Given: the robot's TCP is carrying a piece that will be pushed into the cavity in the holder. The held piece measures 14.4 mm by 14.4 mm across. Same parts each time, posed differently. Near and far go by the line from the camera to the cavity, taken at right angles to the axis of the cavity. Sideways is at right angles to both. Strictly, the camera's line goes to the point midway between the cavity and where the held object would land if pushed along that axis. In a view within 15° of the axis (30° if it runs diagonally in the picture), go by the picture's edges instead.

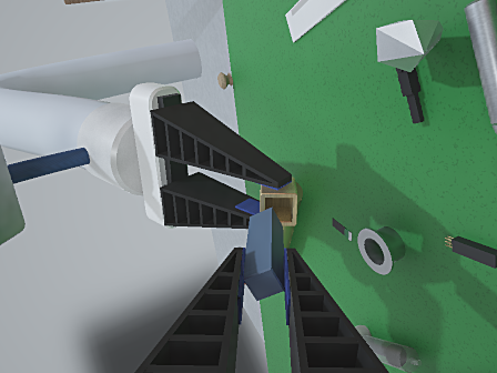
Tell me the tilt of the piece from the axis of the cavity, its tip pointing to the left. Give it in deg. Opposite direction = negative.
-1
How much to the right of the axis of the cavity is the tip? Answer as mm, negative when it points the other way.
-7
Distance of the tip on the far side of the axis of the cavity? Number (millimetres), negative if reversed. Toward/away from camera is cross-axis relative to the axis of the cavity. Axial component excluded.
7
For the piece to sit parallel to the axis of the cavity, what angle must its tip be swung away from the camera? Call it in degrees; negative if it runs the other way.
-1

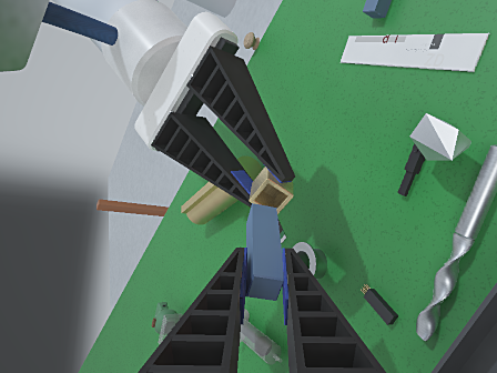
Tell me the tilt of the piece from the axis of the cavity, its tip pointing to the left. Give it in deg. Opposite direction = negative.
5
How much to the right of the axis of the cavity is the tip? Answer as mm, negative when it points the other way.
-5
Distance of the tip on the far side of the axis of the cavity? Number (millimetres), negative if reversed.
-3
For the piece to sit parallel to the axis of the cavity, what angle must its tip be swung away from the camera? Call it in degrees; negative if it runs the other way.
2

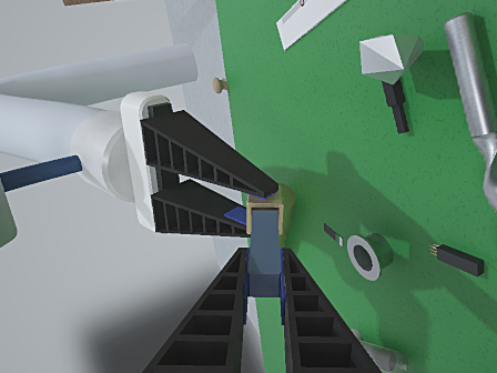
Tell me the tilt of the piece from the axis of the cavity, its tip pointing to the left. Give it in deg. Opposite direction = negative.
0
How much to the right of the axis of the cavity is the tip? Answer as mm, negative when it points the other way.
0
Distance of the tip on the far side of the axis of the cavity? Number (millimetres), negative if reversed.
0
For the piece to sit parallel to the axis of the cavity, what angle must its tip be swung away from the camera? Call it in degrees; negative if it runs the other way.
0

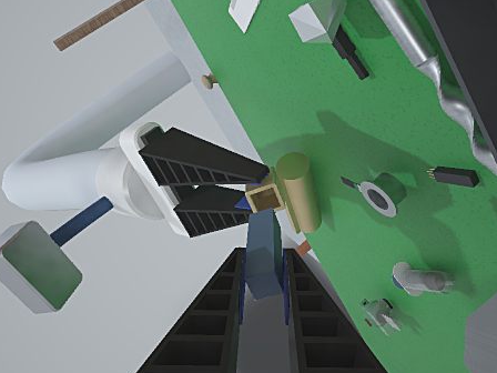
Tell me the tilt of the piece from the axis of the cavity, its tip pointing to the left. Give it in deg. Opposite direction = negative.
-2
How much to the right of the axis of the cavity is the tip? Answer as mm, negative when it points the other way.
-1
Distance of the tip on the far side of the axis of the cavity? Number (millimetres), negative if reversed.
-3
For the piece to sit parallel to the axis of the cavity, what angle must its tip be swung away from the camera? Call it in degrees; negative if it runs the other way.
-5

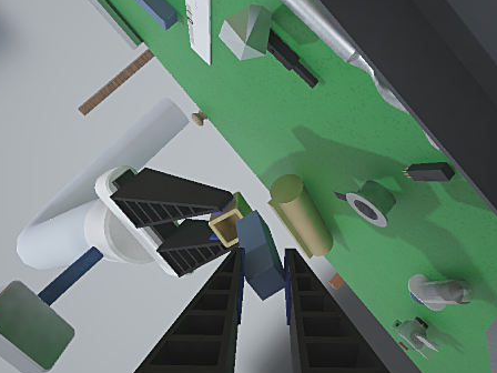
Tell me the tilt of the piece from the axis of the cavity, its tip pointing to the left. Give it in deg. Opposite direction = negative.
8
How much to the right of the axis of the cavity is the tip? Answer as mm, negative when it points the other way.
12
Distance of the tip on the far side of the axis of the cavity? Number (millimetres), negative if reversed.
-9
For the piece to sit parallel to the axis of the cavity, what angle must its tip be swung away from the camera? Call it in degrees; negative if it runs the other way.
-4

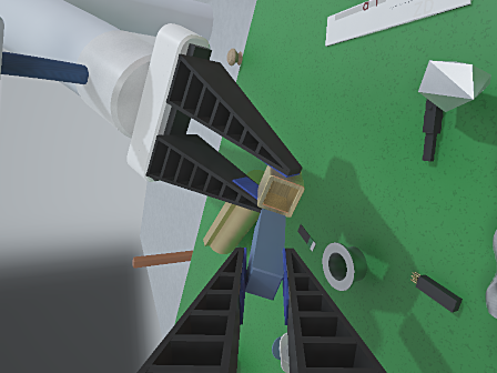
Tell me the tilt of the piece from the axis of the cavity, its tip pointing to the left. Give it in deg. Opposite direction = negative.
-4
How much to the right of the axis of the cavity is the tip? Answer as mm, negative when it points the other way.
-7
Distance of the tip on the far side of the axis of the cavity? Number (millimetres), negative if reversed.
15
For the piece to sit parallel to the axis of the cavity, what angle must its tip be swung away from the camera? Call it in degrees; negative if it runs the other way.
-1

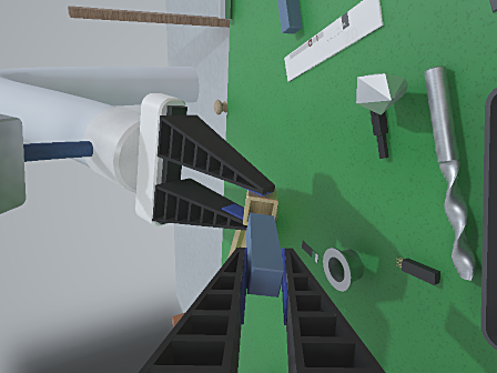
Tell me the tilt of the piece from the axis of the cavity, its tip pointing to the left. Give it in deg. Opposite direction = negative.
3
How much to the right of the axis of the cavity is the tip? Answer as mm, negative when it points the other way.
0
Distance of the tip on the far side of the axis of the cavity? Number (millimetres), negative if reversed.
-6
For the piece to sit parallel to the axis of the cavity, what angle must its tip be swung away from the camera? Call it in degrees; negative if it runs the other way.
2

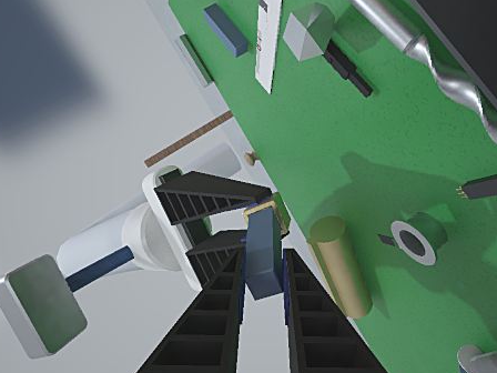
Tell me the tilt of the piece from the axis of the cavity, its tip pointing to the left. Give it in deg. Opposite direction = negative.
13
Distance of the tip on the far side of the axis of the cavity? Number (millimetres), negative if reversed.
-2
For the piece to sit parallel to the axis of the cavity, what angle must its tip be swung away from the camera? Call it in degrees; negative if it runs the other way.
9
